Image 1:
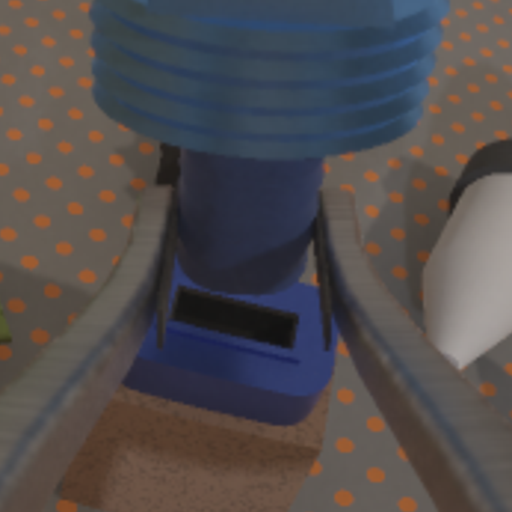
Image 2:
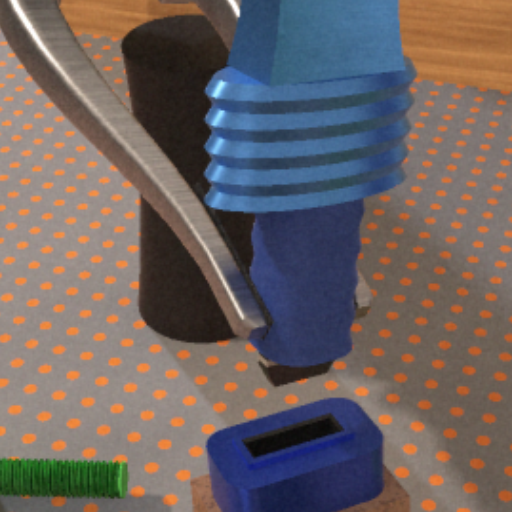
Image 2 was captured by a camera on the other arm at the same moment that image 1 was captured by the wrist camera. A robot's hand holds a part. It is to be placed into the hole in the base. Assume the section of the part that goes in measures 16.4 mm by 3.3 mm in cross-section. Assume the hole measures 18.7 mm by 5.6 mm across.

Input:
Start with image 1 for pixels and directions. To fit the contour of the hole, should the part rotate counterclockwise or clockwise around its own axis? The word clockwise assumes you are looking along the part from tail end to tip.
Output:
Clockwise

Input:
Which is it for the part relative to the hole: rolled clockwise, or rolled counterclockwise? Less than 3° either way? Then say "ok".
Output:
Counterclockwise

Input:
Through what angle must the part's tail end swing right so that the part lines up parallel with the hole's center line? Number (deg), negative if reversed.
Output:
+7

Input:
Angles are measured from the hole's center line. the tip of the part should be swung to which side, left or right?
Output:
left

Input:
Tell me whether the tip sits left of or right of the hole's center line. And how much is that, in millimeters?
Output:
Left, 1.9 mm

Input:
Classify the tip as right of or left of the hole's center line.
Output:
Left

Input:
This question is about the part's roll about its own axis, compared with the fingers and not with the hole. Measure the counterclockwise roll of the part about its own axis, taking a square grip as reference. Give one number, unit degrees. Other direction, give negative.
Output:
-1
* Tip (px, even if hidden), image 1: (239, 270)
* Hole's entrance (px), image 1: (234, 317)
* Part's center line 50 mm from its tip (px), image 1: (265, 40)
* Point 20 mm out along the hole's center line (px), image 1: (259, 252)
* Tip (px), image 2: (298, 377)
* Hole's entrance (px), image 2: (293, 434)
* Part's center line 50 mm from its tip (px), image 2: (312, 126)
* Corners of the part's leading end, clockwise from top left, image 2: (268, 381), (320, 367), (327, 373), (274, 387)
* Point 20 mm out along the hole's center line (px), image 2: (286, 351)
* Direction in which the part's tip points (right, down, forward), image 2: [-0.04, 0.85, 0.53]
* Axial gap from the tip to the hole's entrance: 13.7 mm
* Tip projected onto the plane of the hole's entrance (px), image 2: (302, 432)
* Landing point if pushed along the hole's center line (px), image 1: (223, 313)
